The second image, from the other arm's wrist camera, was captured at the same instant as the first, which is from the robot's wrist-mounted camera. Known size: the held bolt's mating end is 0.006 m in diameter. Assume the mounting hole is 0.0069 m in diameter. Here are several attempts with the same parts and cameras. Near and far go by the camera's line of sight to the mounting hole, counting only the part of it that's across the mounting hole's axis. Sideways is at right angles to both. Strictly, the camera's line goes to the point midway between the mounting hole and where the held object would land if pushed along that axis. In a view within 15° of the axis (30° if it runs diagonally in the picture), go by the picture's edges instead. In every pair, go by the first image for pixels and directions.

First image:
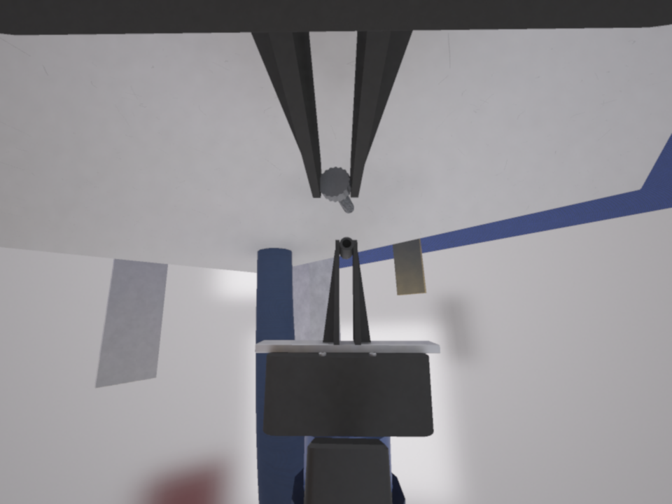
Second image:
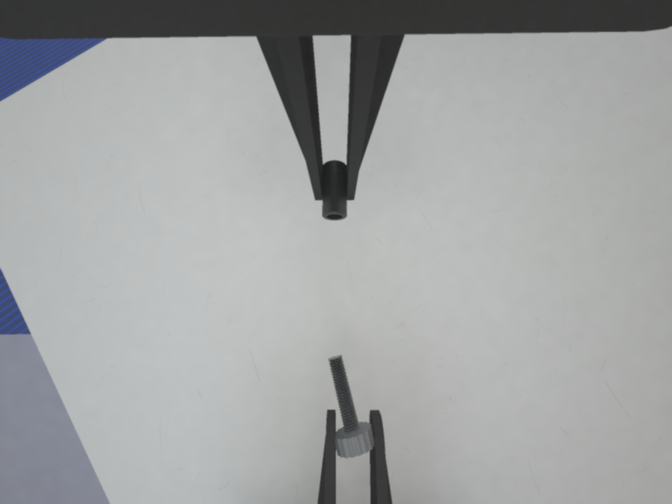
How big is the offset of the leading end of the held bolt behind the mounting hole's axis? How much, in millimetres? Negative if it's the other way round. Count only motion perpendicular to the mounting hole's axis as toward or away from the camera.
0
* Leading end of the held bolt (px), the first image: (349, 208)

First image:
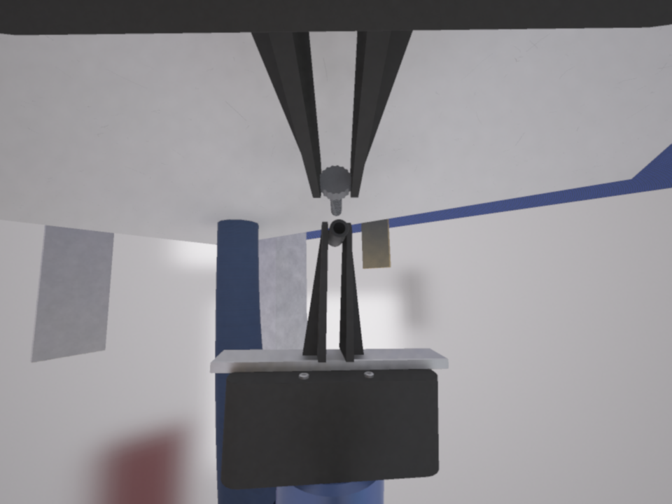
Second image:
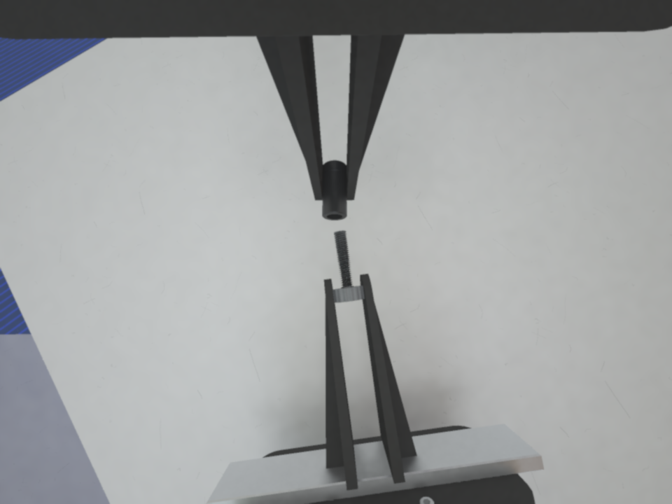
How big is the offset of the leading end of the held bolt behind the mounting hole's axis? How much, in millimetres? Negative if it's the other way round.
7
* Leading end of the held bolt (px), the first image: (336, 211)
